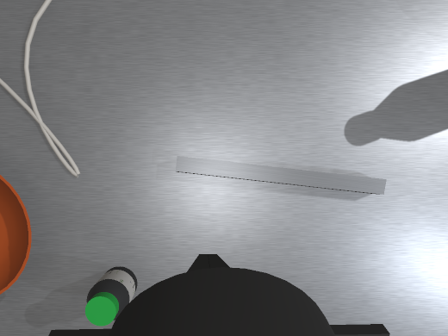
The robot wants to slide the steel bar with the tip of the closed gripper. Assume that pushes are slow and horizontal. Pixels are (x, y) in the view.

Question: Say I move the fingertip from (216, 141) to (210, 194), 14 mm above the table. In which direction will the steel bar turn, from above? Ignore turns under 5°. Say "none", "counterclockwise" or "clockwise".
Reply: counterclockwise
